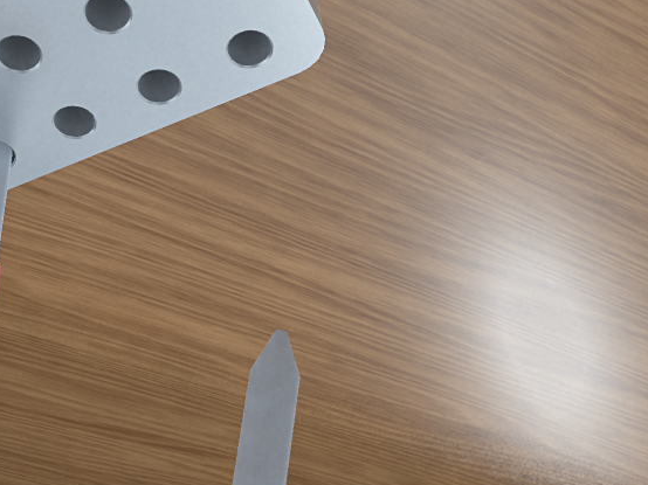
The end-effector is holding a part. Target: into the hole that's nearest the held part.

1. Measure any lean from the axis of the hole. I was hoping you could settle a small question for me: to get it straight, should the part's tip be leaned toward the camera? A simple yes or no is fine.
No
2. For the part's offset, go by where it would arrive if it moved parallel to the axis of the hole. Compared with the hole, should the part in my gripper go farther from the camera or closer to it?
It should go farther from the camera.
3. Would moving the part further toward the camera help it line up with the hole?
No
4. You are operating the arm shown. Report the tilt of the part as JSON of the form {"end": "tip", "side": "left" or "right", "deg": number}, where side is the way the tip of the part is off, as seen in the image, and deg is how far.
{"end": "tip", "side": "right", "deg": 13}
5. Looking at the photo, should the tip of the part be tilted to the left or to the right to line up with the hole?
To the left.
